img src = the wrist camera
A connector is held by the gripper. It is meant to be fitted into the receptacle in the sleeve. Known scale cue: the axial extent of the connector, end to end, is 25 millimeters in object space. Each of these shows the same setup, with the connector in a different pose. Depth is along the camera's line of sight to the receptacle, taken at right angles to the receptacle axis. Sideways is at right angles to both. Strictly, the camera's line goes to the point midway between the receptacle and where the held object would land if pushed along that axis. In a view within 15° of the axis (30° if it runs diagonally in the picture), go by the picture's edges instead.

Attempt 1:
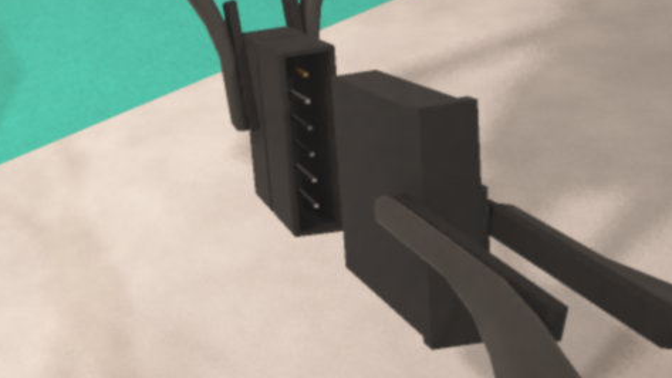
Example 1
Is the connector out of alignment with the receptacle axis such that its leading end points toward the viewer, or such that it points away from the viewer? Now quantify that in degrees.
1.5° toward
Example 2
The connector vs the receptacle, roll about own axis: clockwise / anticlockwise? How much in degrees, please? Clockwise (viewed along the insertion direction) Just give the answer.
0.4° clockwise

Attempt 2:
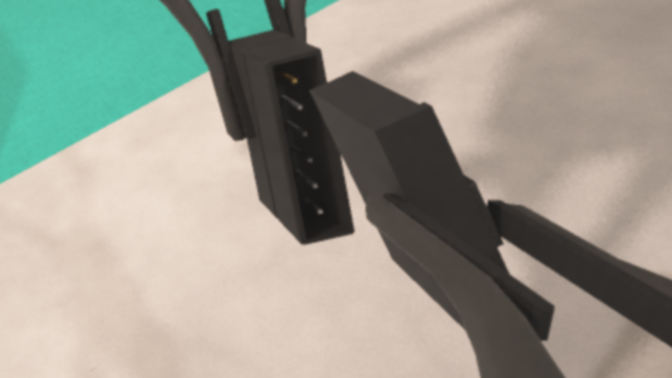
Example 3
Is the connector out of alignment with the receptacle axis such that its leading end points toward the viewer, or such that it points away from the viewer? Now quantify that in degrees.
2.0° away
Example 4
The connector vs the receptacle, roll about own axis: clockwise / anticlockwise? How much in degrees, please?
13.8° anticlockwise
